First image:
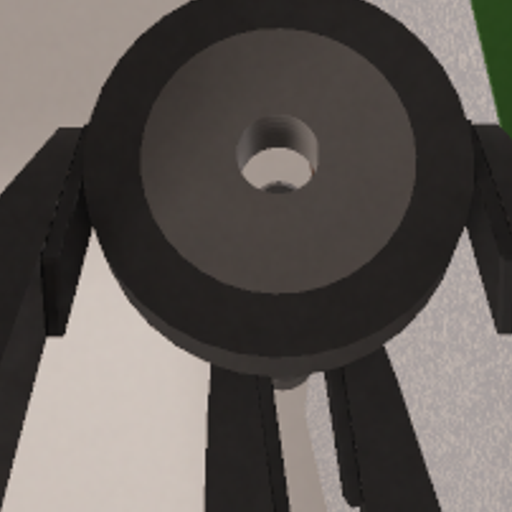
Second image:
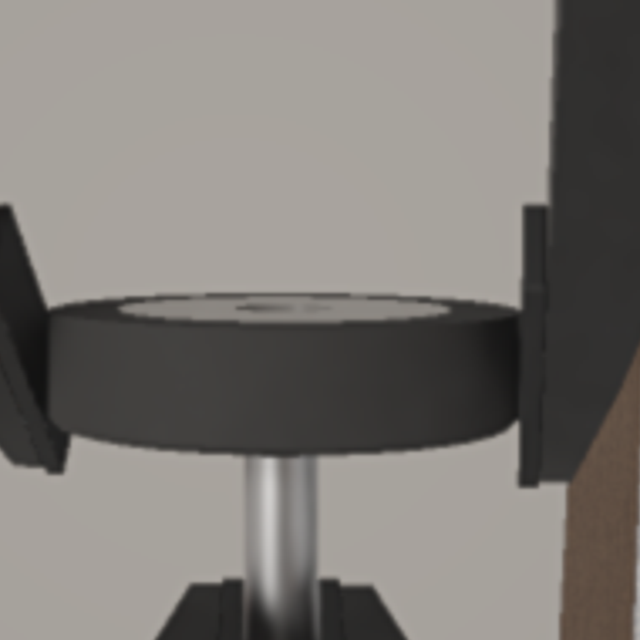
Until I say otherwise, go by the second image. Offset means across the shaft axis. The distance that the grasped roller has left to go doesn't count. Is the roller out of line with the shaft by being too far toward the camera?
No
